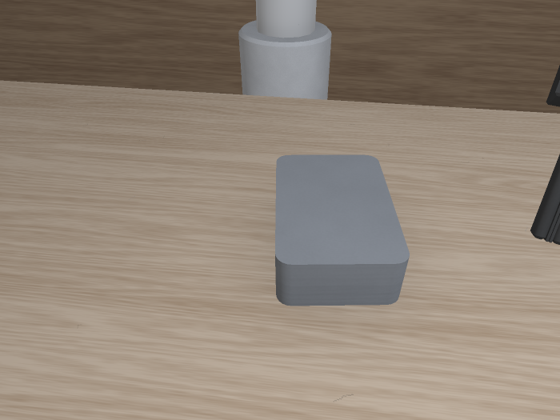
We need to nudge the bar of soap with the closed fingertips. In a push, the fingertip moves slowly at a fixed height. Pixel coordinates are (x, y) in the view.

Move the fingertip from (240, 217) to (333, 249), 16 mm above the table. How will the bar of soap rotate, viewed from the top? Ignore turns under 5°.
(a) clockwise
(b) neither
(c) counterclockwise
c
